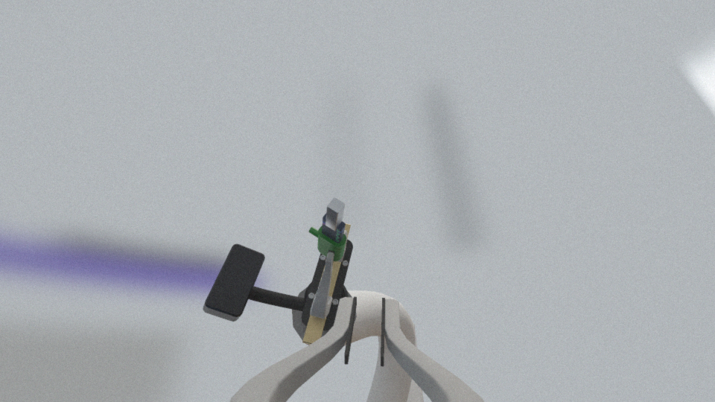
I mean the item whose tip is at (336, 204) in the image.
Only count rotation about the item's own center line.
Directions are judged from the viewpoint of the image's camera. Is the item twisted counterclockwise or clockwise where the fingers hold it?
Clockwise
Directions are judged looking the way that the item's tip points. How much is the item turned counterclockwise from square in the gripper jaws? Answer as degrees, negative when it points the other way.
19
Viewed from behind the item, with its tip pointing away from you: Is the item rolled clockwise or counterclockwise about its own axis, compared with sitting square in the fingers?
Counterclockwise
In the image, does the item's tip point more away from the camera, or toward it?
Toward
